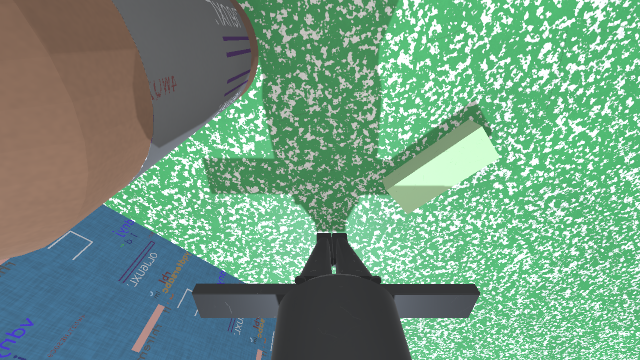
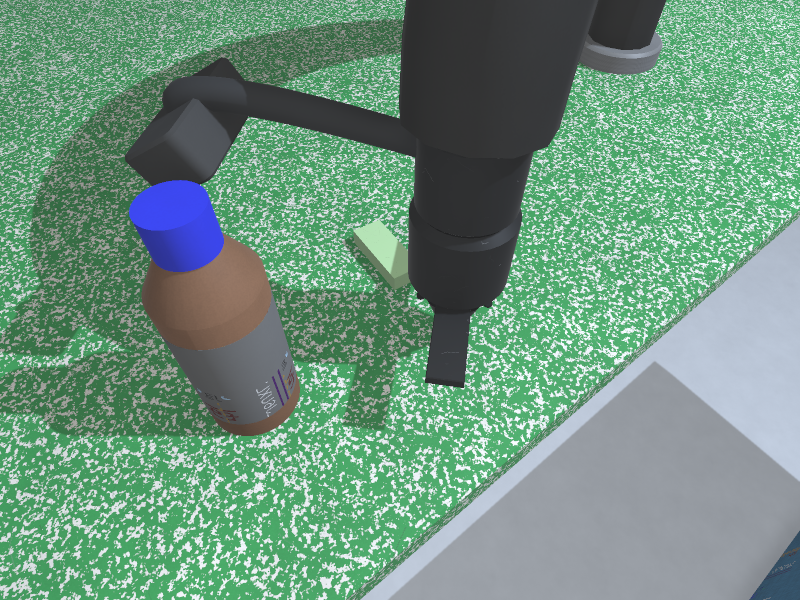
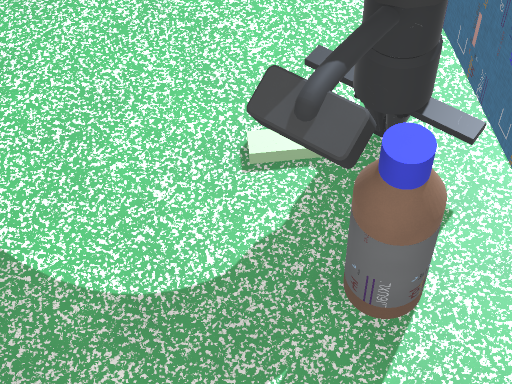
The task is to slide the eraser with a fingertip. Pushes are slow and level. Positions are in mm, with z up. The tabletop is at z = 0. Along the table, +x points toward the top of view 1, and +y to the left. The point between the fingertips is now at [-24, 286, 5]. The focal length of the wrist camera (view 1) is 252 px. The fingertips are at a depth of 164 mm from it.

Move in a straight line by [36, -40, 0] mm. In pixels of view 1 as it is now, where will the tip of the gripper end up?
[402, 190]

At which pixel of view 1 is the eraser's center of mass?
[436, 169]

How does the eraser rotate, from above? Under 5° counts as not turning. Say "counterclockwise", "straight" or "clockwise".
straight
